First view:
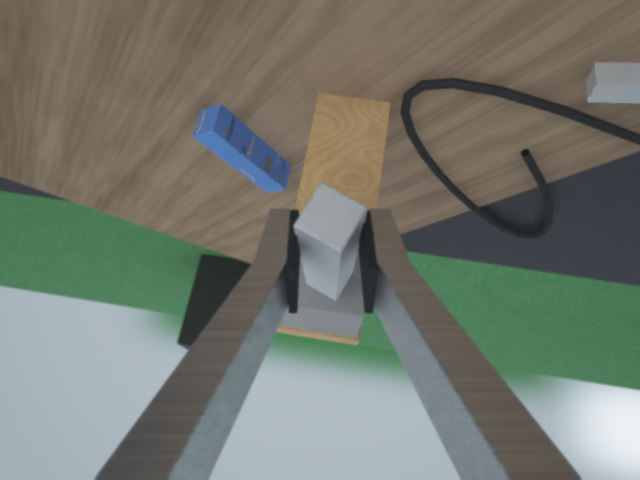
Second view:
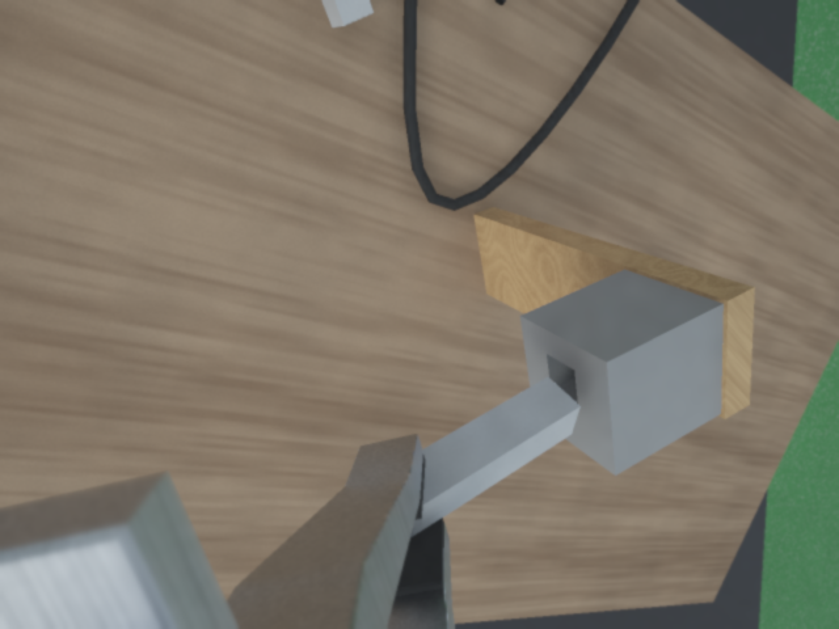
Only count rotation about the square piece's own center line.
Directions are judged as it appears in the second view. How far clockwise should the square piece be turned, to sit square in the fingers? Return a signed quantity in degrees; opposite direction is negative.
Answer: -30

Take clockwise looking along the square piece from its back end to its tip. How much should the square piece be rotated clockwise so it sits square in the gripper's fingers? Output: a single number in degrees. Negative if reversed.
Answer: -30

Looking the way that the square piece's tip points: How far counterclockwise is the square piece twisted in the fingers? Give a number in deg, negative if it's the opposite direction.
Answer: -30

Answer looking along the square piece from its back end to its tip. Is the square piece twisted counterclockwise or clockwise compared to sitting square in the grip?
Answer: Clockwise
